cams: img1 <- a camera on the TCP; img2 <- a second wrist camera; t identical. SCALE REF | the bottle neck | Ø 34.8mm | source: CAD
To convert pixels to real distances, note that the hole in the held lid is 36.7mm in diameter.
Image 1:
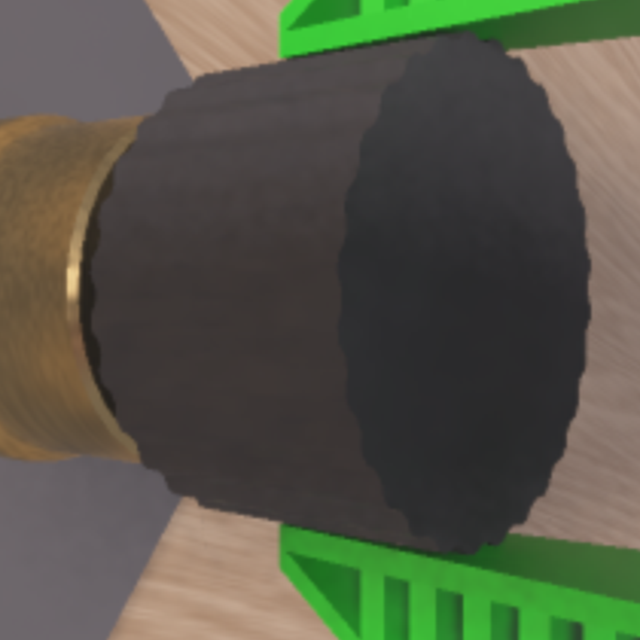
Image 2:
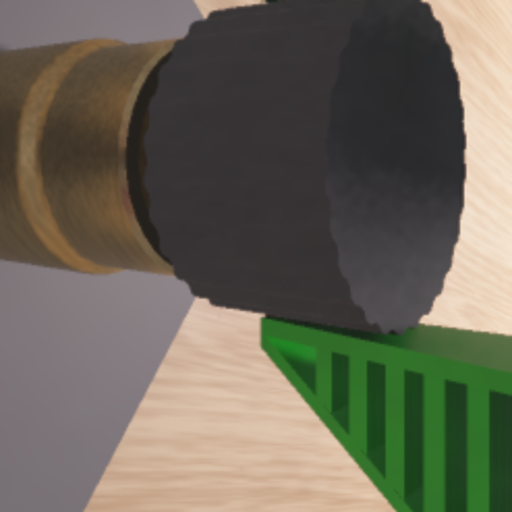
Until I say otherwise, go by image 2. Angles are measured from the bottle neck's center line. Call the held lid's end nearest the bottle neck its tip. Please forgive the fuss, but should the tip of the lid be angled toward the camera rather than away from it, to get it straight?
No
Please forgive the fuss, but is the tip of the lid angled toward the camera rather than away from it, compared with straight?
Yes
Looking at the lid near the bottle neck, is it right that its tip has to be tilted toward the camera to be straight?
No
